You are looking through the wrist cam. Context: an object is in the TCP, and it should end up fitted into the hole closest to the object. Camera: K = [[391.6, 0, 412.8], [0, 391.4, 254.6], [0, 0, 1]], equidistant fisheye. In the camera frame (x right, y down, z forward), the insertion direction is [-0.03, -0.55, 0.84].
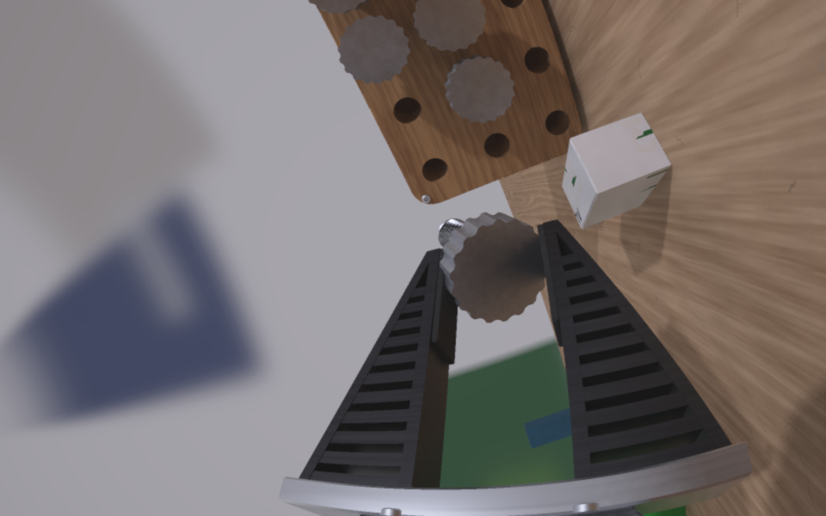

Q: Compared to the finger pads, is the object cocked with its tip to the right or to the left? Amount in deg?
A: left, 28°

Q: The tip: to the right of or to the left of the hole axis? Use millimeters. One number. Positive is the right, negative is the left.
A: 1

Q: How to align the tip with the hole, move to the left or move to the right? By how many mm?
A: left, 1 mm

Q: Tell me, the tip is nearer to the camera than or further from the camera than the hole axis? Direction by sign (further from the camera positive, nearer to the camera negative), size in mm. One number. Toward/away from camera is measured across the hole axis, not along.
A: 2

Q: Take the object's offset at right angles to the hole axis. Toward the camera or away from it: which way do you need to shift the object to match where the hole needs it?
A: Toward

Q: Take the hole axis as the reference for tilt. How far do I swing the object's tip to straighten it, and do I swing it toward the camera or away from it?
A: 13°, toward the camera

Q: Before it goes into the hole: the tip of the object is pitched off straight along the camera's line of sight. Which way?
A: Away from the lens

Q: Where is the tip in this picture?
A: [452, 233]

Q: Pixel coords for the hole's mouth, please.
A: [435, 170]

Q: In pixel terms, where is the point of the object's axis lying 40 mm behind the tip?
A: [497, 269]

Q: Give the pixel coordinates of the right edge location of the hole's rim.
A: [448, 167]

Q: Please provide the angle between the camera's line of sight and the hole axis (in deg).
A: 21°

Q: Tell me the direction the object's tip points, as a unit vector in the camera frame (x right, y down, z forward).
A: [-0.21, -0.29, 0.94]

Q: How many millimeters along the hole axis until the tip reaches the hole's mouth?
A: 60 mm

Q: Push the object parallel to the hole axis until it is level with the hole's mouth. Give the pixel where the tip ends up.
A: [438, 173]
